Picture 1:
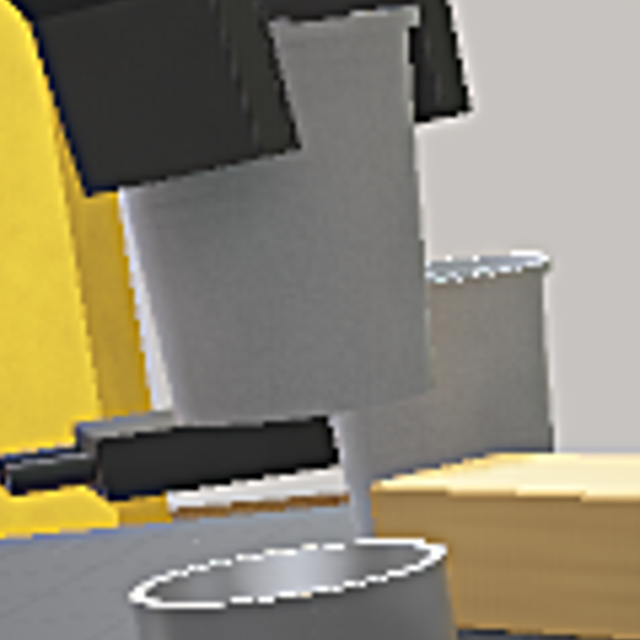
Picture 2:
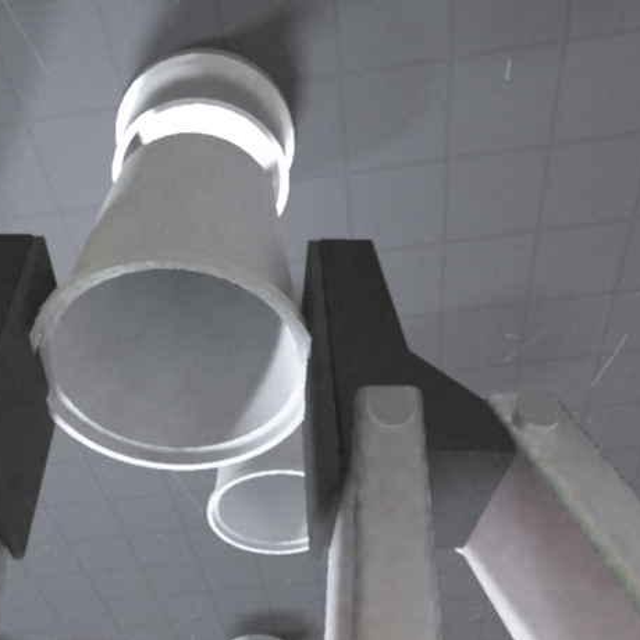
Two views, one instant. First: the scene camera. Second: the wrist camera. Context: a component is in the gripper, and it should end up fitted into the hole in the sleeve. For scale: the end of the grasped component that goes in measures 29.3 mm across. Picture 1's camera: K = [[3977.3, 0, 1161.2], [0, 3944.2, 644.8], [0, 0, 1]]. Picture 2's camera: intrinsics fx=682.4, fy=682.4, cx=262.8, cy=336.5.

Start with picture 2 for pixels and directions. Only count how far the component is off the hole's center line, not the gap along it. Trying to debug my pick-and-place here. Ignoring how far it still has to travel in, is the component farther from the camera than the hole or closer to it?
Closer
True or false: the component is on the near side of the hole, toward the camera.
True
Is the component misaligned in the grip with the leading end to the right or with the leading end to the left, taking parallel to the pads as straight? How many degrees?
0.0 deg
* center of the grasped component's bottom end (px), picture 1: (306, 403)
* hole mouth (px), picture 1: (288, 572)
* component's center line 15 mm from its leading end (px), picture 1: (286, 274)
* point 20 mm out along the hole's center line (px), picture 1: (262, 404)
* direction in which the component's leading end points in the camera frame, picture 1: [0.11, 0.97, 0.20]
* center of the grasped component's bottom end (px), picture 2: (195, 208)
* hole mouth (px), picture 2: (201, 183)
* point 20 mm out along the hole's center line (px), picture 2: (195, 236)
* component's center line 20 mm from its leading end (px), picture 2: (187, 274)
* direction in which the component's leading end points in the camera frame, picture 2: [-0.01, -0.66, 0.75]
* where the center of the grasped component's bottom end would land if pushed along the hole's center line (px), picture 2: (201, 157)
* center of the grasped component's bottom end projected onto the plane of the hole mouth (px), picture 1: (332, 570)
